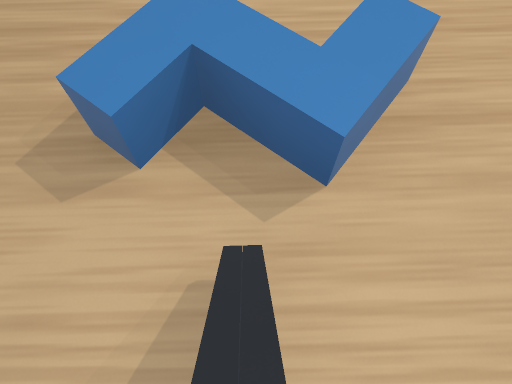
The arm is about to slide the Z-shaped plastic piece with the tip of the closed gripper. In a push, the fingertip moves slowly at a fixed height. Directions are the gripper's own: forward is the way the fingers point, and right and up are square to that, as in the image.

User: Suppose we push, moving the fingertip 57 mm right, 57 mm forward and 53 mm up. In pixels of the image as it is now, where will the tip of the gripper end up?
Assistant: [385, 65]

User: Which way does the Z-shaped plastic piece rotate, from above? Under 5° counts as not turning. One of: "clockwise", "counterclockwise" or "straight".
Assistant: counterclockwise

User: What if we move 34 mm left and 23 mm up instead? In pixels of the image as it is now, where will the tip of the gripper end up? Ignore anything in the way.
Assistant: [121, 198]
